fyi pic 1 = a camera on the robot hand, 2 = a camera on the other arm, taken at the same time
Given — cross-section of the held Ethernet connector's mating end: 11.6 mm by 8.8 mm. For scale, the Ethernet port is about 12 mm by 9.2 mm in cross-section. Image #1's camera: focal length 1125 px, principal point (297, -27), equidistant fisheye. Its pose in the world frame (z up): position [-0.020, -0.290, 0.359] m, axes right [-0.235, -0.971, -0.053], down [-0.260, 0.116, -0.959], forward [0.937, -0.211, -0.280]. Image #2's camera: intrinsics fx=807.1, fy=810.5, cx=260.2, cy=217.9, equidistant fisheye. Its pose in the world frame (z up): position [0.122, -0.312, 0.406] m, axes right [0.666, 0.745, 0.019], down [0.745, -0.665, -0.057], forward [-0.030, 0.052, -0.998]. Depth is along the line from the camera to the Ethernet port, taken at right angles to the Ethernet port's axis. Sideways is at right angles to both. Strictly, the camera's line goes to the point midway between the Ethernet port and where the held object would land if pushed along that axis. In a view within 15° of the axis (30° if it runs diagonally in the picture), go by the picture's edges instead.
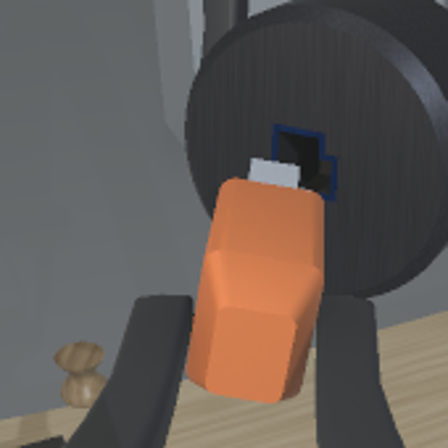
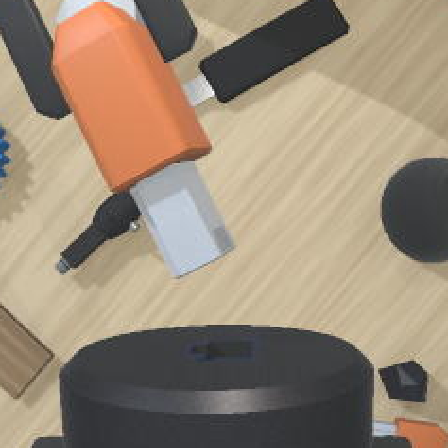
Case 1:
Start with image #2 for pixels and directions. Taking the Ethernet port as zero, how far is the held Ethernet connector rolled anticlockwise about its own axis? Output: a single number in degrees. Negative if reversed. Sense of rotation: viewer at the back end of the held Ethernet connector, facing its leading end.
-9

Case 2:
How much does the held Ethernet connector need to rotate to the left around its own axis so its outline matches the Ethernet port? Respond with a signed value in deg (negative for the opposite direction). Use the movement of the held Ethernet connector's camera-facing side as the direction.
-9

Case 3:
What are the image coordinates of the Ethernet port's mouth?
(229, 349)

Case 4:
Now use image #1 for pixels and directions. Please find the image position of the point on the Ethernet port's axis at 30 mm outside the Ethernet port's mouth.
(190, 240)

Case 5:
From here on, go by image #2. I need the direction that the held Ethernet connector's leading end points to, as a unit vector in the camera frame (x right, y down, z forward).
[0.45, 0.89, 0.02]

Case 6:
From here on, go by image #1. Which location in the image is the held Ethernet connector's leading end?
(268, 198)

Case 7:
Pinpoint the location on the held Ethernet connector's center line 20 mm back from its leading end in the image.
(261, 264)

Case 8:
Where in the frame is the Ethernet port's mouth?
(297, 171)

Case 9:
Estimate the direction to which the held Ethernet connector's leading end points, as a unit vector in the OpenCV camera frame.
[0.03, -0.22, 0.98]

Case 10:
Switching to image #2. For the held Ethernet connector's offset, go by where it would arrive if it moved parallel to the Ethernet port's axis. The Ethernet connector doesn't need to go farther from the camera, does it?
Yes, it does.

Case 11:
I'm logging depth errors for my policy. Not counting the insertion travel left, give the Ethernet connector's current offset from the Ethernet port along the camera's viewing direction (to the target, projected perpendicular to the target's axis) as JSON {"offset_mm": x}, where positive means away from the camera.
{"offset_mm": -1}

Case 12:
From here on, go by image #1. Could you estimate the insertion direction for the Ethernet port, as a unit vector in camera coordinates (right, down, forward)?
[0.46, -0.15, 0.87]

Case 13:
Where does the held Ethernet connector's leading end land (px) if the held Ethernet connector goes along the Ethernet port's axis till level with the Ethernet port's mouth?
(312, 169)

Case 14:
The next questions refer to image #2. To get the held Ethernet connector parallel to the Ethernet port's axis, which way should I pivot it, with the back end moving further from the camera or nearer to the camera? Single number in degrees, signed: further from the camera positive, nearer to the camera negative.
-4

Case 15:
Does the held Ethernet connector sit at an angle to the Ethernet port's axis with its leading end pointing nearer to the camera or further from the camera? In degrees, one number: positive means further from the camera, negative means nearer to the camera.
-4

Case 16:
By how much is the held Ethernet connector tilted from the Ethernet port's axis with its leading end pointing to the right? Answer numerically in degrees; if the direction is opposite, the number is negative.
+26

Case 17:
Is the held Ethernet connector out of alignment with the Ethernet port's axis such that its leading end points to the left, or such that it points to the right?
Right

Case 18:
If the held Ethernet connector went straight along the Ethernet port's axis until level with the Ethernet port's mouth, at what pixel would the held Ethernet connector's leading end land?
(212, 350)

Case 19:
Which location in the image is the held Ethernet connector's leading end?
(210, 261)

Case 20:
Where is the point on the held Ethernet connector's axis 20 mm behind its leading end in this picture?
(150, 142)

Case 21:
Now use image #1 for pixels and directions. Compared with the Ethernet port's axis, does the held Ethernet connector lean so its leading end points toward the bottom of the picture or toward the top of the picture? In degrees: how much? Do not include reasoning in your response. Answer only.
18° up

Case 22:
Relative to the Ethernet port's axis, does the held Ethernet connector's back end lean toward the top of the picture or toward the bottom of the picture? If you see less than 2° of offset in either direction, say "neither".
Down
